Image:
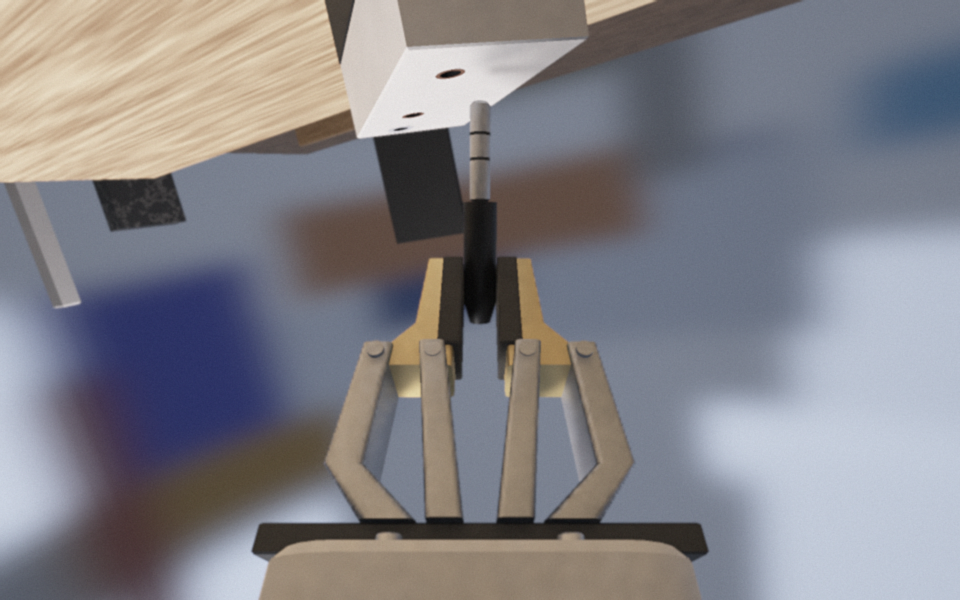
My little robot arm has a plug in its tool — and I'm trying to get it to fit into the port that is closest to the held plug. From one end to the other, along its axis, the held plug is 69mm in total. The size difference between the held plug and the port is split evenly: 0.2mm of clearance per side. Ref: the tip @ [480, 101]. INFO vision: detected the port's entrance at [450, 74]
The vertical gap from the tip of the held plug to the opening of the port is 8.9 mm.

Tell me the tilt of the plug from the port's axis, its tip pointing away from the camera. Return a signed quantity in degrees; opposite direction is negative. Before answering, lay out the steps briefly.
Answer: If it were straight, the plug would be seen about 78° from end-on
It's seen about 77° from end-on
Its tail end leans 78 - 77 = 1° towards the camera, so its tip points away from the camera
So: 1
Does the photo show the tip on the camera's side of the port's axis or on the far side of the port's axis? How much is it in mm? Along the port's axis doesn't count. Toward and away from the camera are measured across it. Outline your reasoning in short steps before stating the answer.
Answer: Tip at [480, 101], port at [450, 74]
Gap along the axis ≈ 8.9 mm
Pushed straight in, it lands at [474, 70]
Its miss has a component of 1.7 px away from the camera
Scale that way ≈ 0.96 px/mm
Offset = 1.7 / 0.96 = 1.8 mm
So: far side, 1.8 mm
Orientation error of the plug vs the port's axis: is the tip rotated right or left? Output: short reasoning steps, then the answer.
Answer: Tip at [480, 101]
50 mm back along its center line: [480, 264]
If it were straight, that would be at [507, 261]
The difference has a component of 28.0 px left
At about 3.05 px/mm, that's 28.0 / 3.05 = 9.2 mm
Its tail end leans asin(9.2 / 50) = 11° that way, so its tip points right
So: right
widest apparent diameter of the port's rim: 22 px
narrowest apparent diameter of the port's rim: 6 px
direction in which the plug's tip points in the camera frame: [0.00, -0.98, -0.18]
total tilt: 11°
